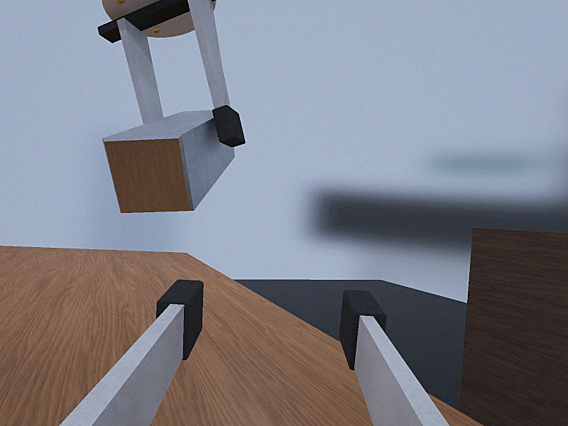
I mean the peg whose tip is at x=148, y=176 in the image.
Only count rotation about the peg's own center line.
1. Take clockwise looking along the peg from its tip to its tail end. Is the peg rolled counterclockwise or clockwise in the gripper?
Clockwise
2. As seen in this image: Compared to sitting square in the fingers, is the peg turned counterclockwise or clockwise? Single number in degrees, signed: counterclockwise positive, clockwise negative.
-14.8
